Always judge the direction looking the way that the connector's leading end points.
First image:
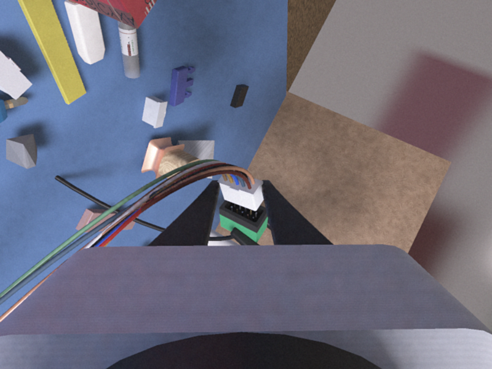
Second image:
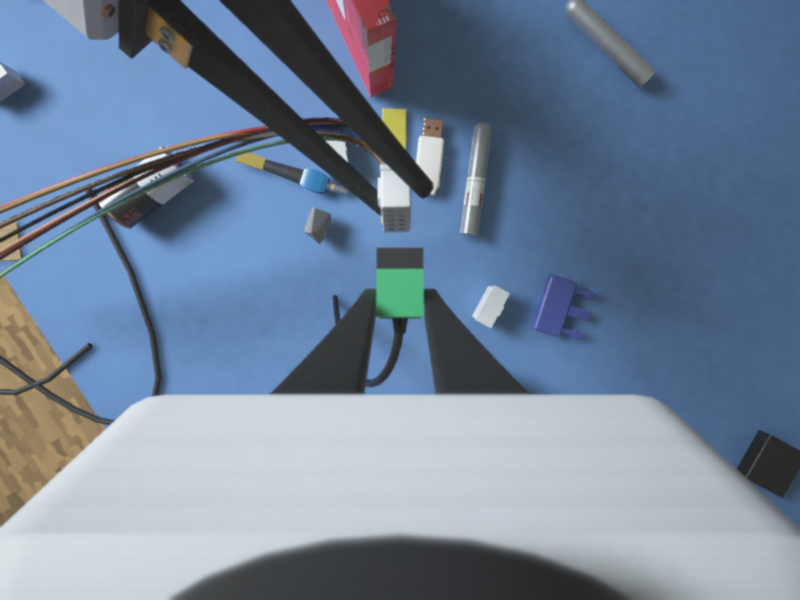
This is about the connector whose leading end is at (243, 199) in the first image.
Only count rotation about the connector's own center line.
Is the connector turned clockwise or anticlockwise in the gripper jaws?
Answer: clockwise
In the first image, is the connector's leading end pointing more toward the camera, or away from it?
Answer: away
